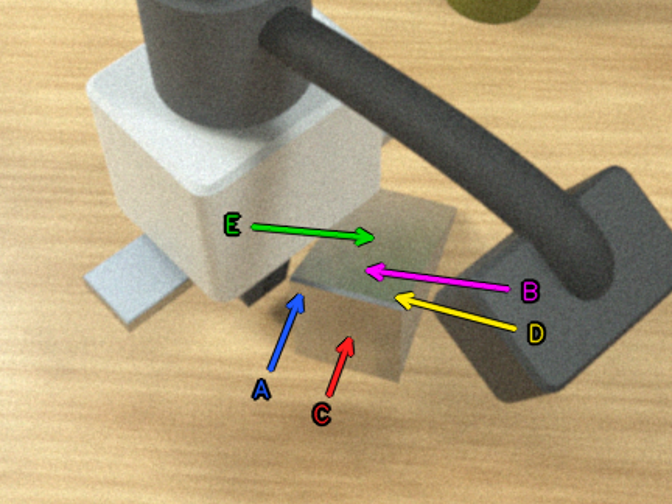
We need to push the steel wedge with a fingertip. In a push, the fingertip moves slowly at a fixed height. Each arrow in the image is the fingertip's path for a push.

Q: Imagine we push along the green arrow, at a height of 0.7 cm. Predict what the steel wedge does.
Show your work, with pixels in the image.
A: The push goes from [253, 226] to [370, 237].
In the image, it goes mostly right.
The center of mass is at [369, 281]. Projected to the push's height, it's at [369, 295].
The push's line passes above the center of mass.
Pushing right, above the center of mass, turns it clockwise.
Answer: It slides, and turns clockwise by about 25° (seen from above).
